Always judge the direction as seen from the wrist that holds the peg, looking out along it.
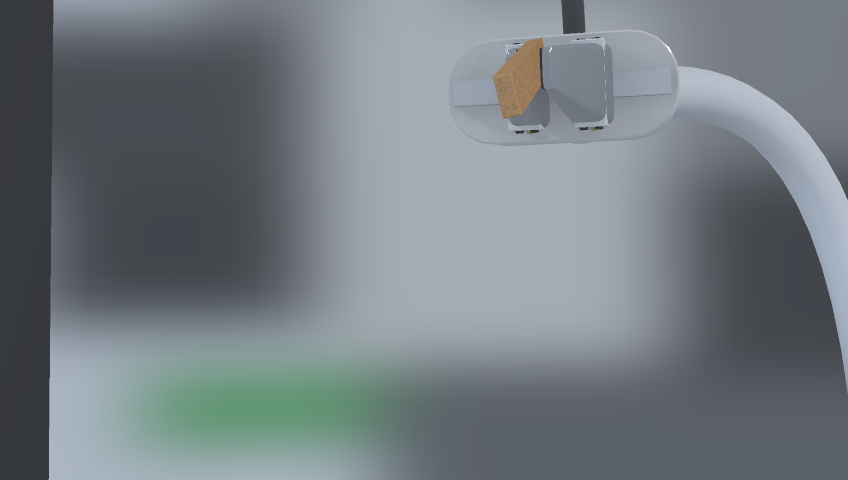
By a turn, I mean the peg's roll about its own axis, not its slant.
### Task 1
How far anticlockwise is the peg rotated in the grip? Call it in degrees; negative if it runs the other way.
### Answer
-9
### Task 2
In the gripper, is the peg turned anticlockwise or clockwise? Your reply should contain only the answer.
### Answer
clockwise
